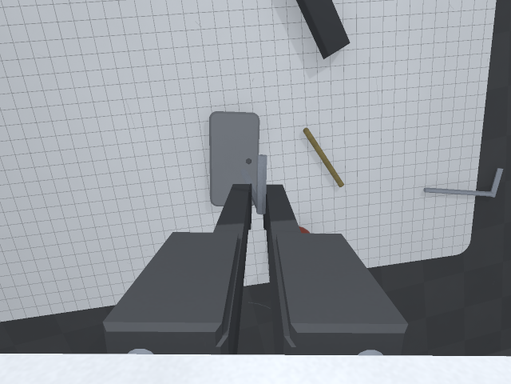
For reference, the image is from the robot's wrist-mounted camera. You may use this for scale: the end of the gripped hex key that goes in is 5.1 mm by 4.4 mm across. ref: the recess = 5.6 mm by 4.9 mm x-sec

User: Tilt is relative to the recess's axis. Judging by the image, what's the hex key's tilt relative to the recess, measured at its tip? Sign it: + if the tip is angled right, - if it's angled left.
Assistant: -3°

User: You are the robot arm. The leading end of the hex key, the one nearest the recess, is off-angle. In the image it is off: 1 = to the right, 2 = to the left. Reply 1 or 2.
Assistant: 2

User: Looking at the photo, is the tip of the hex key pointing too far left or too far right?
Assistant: It's pointing too far left.

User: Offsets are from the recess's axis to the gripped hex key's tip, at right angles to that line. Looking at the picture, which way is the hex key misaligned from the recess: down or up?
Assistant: Down

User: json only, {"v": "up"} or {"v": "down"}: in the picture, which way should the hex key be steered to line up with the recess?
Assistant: {"v": "up"}

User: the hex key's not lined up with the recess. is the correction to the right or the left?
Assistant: to the right

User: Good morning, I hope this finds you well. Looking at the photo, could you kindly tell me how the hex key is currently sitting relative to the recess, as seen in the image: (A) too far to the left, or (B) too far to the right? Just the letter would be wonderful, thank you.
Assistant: A

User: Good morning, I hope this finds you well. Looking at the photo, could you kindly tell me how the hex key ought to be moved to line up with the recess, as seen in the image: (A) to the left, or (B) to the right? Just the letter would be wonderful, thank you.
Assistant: B

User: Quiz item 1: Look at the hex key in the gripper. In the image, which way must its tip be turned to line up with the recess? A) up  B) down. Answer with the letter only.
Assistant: B

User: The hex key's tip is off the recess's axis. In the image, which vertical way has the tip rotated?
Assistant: Up

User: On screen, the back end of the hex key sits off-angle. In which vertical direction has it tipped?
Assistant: Down
